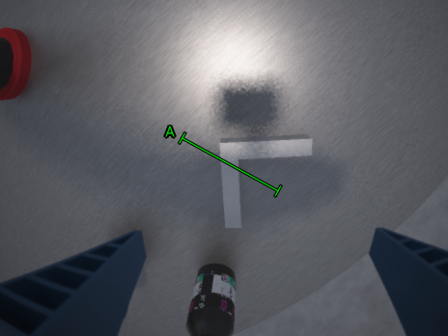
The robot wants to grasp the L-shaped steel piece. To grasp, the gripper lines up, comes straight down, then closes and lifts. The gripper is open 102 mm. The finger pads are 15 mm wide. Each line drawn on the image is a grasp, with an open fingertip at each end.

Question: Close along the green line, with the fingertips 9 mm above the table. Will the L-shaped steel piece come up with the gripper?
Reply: Yes
